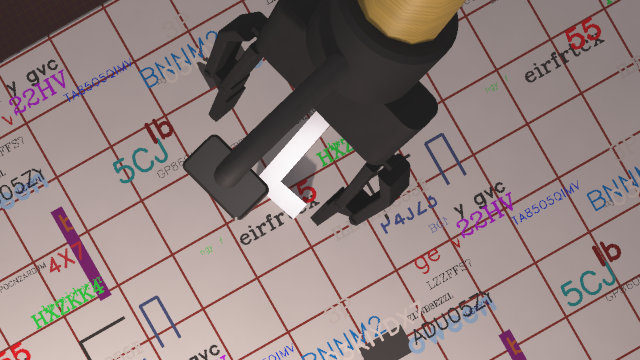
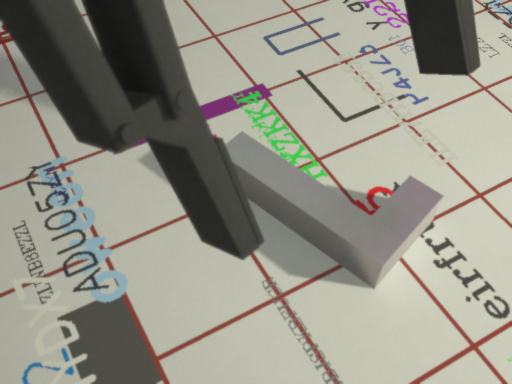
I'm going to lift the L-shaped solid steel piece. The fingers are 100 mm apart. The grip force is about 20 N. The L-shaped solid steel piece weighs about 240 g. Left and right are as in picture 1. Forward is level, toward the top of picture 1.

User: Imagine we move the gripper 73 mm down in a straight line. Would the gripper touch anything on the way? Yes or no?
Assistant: Yes
